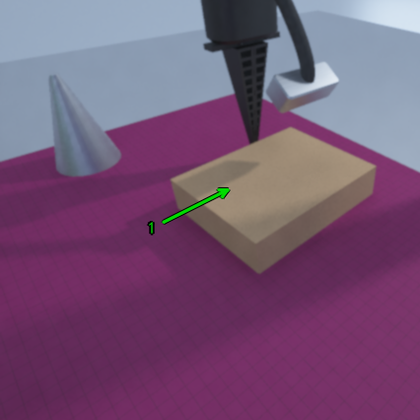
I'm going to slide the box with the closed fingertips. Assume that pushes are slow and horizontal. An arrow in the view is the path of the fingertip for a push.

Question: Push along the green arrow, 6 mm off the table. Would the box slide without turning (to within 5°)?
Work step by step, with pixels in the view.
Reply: The push goes from (163, 222) to (227, 189).
In the view, it goes mostly right.
The center of mass is at (277, 186). Projected to the push's height, it's at (278, 195).
The push's line passes above the center of mass.
Pushing right, above the center of mass, turns it clockwise.
Answer: No
